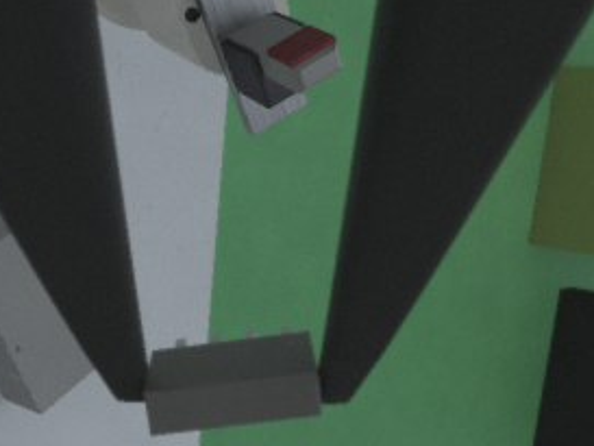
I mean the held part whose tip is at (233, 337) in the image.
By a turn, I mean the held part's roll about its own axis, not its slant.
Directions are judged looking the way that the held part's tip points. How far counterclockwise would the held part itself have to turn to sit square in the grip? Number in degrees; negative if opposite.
-8
